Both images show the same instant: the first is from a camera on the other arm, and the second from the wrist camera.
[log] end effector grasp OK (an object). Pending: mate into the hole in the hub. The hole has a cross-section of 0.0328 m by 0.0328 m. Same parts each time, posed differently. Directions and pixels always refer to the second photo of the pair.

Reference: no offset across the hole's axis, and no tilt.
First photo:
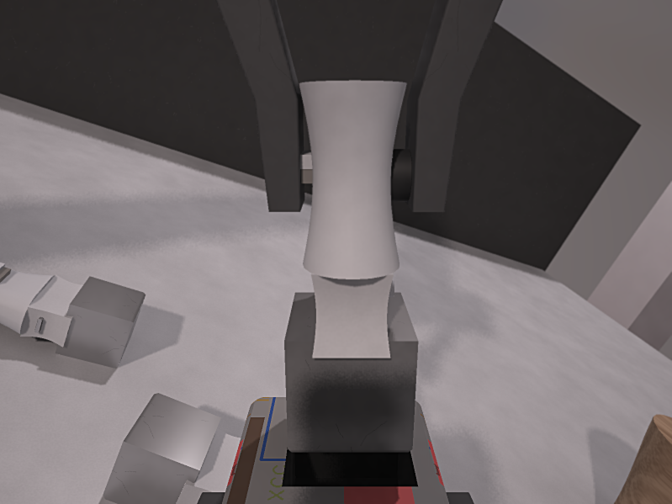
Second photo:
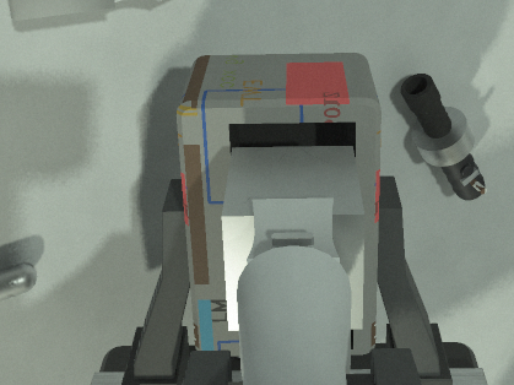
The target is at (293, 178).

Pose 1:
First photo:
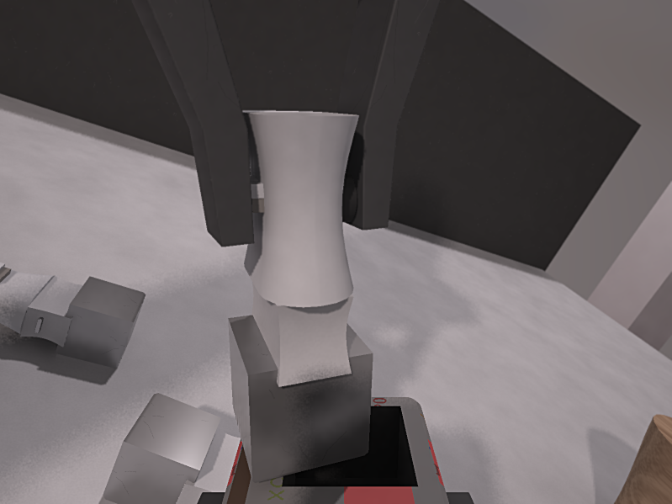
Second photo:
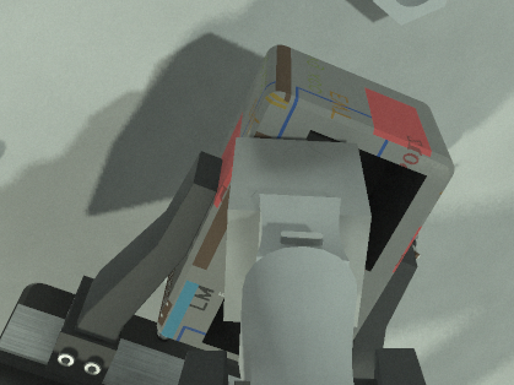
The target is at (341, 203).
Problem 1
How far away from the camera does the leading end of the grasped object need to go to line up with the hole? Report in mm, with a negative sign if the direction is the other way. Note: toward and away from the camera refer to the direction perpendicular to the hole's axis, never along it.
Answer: 7.1

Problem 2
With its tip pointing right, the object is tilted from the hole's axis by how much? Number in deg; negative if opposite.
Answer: 0

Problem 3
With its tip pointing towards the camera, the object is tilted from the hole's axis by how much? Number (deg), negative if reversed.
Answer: 2
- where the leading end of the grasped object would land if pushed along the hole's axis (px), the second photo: (292, 183)

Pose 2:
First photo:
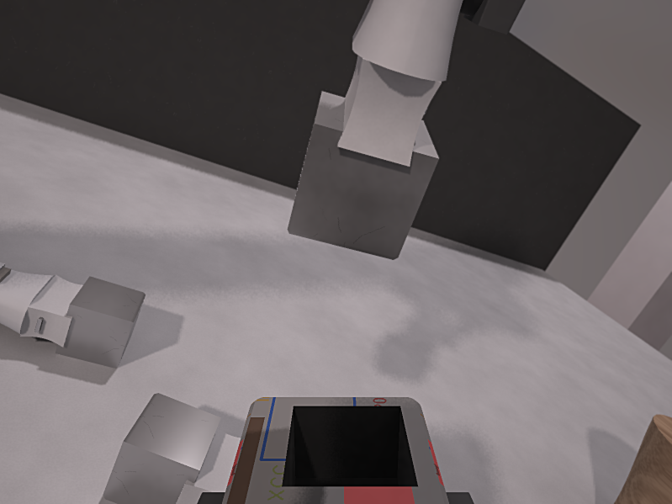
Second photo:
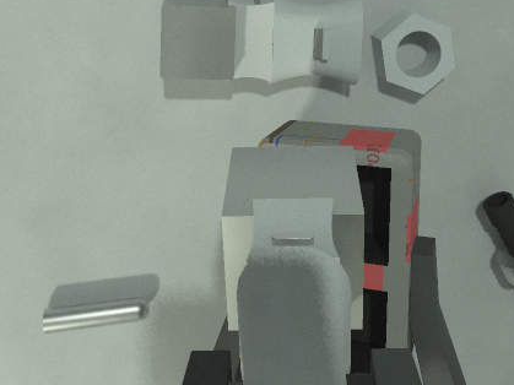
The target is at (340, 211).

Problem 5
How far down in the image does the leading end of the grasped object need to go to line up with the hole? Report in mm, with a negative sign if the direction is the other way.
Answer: 22.6

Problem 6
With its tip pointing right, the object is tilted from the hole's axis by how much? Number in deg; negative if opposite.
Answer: -15

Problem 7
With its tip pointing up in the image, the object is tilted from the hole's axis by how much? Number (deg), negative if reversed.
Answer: 16
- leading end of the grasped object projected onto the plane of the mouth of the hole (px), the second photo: (338, 144)
